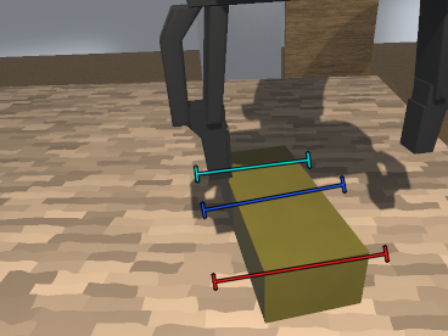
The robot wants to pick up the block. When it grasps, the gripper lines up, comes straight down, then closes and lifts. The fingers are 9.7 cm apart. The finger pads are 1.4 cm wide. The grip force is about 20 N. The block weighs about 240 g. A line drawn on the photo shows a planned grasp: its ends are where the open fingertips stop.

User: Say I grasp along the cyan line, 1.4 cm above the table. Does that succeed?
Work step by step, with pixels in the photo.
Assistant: Open fingertips: (196, 174) and (308, 160)
Way in: clear.
Between the pads: nothing. They close 0.5 cm to the side of it.
Answer: No
